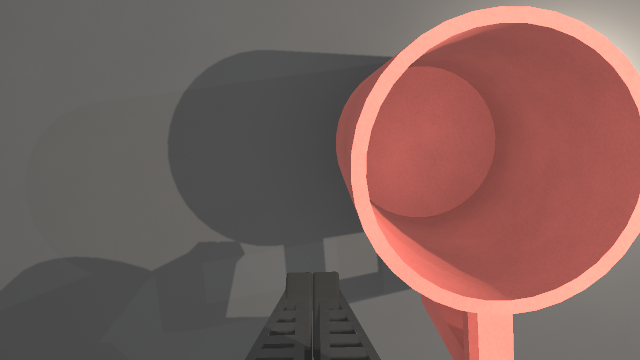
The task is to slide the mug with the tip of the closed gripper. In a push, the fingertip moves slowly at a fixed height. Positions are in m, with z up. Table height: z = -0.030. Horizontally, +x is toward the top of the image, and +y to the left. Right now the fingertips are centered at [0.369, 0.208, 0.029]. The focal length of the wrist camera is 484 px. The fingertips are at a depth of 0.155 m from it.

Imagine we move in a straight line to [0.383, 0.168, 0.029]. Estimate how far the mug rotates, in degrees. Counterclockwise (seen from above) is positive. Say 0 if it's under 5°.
20

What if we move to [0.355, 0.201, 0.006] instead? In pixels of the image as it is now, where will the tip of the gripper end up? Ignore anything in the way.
[334, 295]

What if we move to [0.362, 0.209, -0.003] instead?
[311, 269]
